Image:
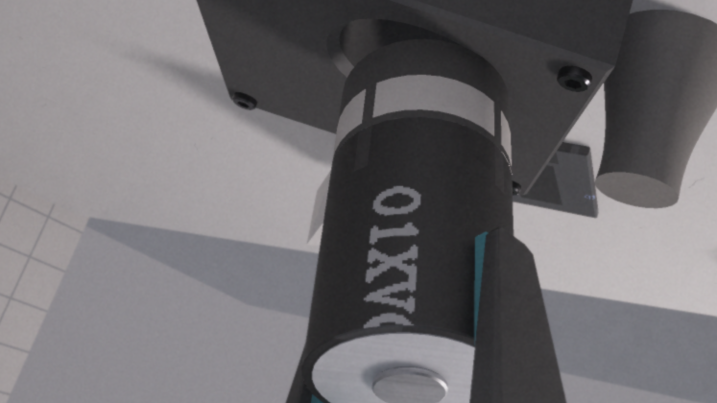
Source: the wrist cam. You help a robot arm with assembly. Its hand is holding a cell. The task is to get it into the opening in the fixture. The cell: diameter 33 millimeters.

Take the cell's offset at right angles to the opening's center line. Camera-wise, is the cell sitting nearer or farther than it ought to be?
nearer
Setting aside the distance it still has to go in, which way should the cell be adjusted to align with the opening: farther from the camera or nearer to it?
Farther
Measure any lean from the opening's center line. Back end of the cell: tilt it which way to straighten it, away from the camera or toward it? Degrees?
Away from the camera, 23°
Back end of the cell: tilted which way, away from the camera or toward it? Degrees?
Toward the camera, 23°
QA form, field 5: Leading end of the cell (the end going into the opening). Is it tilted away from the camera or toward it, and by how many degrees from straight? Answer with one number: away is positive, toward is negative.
23°
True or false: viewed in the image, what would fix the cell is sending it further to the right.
False
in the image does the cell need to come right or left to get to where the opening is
left
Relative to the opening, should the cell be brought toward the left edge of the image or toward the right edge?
It should be brought toward the left edge.
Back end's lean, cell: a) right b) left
a
